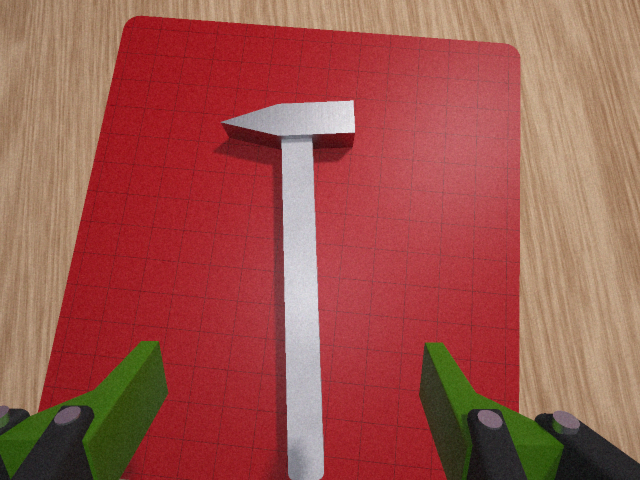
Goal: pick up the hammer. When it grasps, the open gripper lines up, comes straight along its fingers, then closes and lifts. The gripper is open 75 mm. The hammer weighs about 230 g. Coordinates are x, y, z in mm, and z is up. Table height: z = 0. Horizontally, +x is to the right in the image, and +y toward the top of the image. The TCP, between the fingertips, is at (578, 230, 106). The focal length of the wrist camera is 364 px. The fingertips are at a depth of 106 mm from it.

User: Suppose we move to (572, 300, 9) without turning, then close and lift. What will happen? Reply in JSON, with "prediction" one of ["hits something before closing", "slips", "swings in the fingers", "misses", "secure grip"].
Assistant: {"prediction": "secure grip"}
